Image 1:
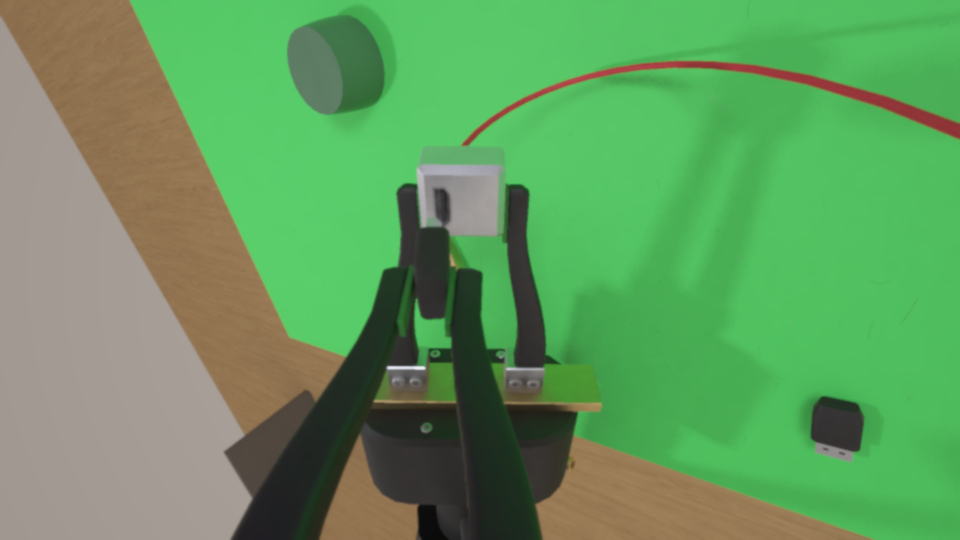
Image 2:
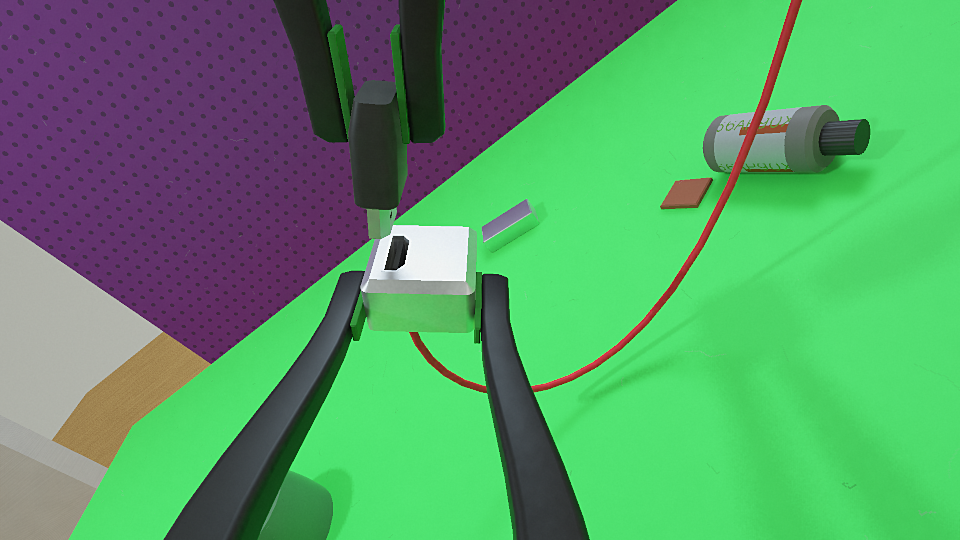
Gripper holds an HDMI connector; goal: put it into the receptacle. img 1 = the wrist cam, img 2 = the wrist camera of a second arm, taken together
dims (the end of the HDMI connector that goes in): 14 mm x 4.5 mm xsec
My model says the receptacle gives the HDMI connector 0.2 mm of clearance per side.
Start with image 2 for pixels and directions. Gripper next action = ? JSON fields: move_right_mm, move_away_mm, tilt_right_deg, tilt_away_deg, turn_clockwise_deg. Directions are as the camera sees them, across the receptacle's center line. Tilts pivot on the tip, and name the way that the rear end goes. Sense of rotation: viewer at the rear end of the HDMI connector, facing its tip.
{"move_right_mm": 2.4, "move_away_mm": 2.7, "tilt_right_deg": -4, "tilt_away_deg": -2, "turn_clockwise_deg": 0}
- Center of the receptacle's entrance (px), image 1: (442, 208)
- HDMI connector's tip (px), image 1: (435, 236)
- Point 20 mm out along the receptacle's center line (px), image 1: (437, 244)
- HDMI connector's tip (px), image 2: (384, 223)
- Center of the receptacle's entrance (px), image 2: (397, 252)
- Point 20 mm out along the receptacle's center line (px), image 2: (389, 184)
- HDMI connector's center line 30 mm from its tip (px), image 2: (377, 96)
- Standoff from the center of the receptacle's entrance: 11.4 mm
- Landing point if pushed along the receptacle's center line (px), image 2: (389, 260)
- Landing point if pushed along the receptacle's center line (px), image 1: (438, 216)

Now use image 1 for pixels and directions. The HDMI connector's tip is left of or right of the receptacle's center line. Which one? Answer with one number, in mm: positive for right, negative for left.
-1.1

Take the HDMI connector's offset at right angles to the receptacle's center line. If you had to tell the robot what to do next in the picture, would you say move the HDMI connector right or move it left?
I'd say move it right.
